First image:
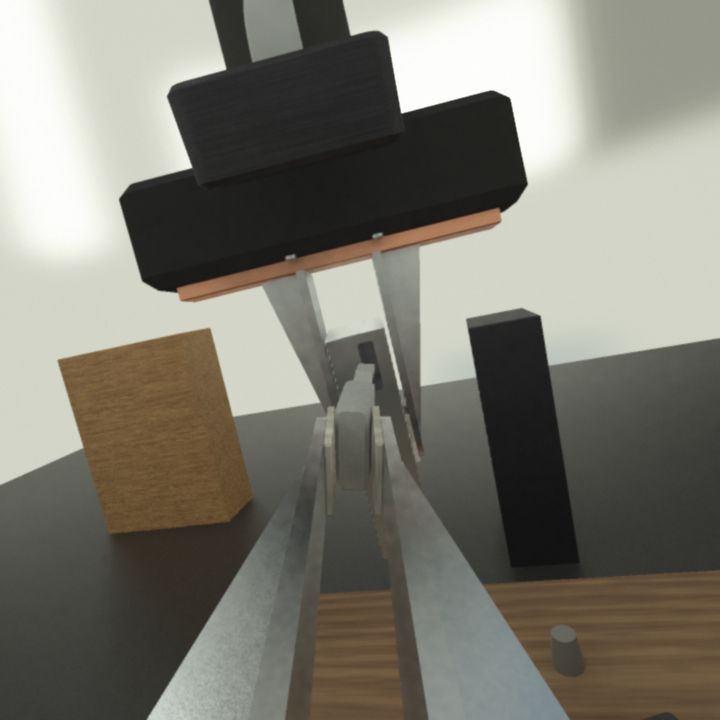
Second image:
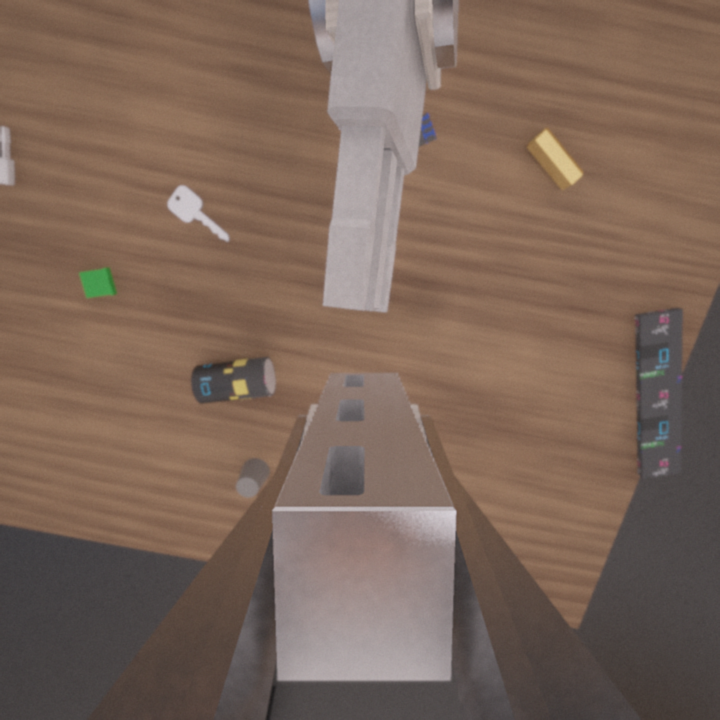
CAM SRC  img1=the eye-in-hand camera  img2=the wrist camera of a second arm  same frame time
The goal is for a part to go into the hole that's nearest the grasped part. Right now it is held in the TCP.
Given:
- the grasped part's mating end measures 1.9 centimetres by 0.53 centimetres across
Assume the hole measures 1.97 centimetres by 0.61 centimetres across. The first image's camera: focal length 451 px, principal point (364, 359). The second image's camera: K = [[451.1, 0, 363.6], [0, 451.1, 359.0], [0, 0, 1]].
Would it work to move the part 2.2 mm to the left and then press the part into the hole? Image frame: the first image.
Not yet. That move goes the wrong way. Tilt the part's tail end 6 degrees to the right and 2 degrees toward the viewer, pivoting on its tip. Twist it 14 degrees anticlockwise, as seen from its tail end. Move the part 2.2 mm to the right. Then slide it straight in.
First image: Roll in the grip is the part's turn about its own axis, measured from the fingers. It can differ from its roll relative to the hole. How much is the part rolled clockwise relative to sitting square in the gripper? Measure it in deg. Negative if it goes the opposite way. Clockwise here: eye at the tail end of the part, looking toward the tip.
1
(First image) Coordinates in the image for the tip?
(366, 388)
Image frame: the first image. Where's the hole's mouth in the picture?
(370, 366)
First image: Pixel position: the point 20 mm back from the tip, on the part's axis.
(360, 414)
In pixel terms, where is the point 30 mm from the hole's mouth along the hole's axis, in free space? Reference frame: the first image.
(373, 393)
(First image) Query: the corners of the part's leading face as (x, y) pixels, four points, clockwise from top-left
(358, 363), (374, 364), (374, 412), (358, 412)
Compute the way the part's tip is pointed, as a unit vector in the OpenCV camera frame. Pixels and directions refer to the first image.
[0.09, -0.31, 0.95]
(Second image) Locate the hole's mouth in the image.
(344, 467)
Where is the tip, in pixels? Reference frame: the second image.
(358, 309)
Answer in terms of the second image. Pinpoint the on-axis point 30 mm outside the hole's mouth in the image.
(343, 269)
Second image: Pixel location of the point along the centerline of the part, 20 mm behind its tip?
(374, 167)
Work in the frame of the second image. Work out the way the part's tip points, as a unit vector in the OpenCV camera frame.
[-0.12, 0.99, 0.12]
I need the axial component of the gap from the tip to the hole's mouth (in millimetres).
24.3 mm
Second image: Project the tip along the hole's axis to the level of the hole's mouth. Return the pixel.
(358, 467)
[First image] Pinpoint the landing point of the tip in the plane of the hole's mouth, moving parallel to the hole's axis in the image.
(365, 368)
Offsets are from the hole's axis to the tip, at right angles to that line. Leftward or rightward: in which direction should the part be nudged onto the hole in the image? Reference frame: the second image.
Leftward
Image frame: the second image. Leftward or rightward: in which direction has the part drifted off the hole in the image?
Rightward
